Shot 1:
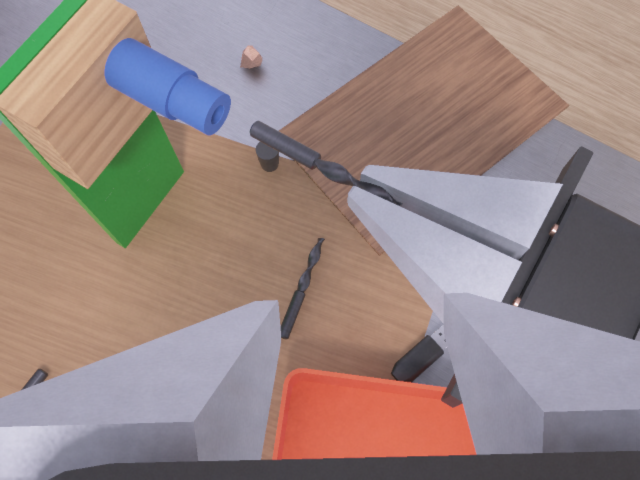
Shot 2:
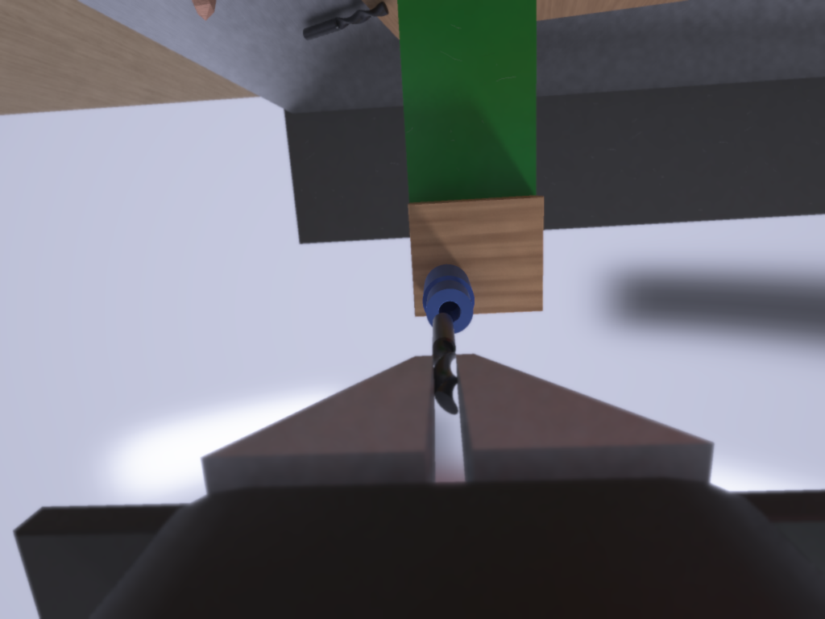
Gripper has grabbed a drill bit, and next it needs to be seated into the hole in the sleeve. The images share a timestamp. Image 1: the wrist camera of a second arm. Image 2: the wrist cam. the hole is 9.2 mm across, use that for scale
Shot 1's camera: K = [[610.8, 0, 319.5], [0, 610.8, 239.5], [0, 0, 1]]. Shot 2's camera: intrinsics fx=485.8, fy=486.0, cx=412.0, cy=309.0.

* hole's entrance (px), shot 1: [217, 115]
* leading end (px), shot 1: [253, 127]
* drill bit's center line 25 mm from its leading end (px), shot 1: [302, 154]
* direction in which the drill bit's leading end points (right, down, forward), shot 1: [-0.85, -0.49, 0.19]
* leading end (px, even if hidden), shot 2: [442, 321]
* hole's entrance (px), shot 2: [449, 311]
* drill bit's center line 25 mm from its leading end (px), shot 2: [443, 342]
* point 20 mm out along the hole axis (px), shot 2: [451, 325]
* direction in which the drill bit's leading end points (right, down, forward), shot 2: [0.05, -0.25, 0.97]
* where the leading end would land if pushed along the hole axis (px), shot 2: [442, 311]
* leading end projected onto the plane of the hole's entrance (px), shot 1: [221, 110]
